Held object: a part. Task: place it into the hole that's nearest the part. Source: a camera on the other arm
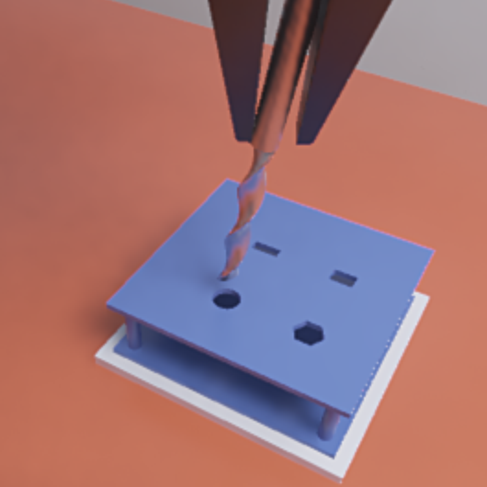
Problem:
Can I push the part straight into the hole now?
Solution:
Not yet. Tilt the part's tail end 7.7° to the left and 4.6° further from the camera, pivoting on its leading end. Shift the part 3.0 mm nearer to the camera. Then push it straight in.
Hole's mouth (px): (226, 298)
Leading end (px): (227, 276)
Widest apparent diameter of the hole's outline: 29 px
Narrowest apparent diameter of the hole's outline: 20 px
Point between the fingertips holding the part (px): (273, 135)
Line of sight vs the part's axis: 43.4°
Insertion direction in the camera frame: [-0.01, 0.64, 0.77]
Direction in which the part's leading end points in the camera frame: [-0.14, 0.56, 0.82]
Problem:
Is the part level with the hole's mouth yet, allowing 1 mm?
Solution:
No
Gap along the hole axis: 7.1 mm
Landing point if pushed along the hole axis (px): (226, 292)
